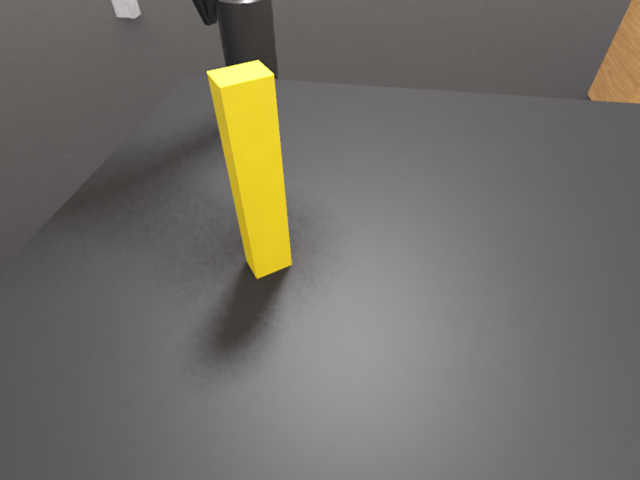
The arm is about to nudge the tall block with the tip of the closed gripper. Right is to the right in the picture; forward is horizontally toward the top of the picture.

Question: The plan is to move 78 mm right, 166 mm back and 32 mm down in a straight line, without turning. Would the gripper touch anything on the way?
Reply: Yes.
